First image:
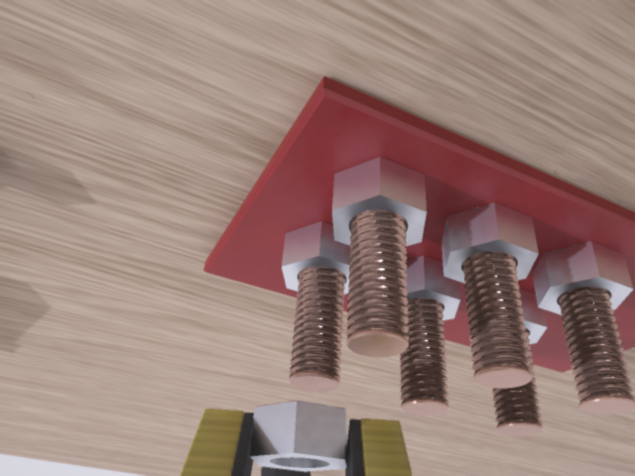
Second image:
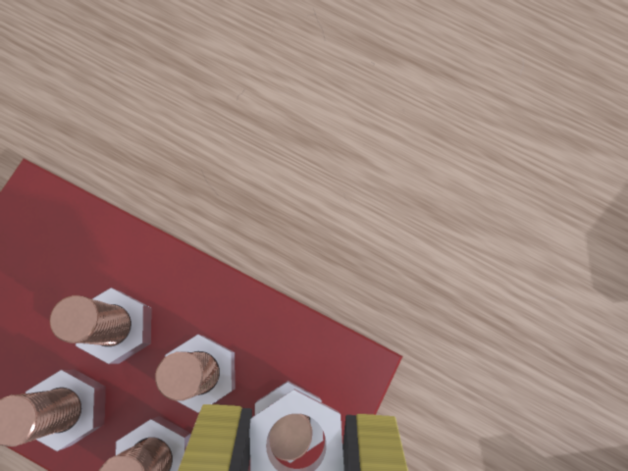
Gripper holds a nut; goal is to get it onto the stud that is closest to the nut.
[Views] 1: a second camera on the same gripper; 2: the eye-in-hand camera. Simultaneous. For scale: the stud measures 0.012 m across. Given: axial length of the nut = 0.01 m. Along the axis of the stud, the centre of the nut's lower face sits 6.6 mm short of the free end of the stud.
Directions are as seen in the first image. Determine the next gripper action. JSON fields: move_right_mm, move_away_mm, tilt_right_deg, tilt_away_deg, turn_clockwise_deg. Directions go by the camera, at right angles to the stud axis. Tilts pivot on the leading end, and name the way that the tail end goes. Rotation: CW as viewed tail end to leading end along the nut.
{"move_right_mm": 2.1, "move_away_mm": -0.1, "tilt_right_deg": -2, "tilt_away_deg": -2, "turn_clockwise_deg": 0}
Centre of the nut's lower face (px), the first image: (302, 413)
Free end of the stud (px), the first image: (314, 384)
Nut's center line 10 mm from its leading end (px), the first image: (299, 461)
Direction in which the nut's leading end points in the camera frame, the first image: [0.04, -0.85, 0.52]
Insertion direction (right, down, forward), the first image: [0.07, -0.84, 0.54]
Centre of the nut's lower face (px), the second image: (297, 439)
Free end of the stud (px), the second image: (288, 435)
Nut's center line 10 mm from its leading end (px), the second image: (296, 444)
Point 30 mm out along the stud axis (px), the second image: (286, 458)
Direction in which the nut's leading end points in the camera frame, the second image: [-0.01, 0.24, 0.97]
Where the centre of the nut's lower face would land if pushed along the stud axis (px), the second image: (296, 435)
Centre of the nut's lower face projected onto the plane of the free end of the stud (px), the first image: (304, 383)
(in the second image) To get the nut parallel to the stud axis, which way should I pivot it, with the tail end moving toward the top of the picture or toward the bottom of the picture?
Down
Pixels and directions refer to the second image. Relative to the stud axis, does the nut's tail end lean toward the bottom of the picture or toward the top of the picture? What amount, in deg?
Up, 2 degrees
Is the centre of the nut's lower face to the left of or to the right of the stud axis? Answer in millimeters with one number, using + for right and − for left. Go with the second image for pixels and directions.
2.1
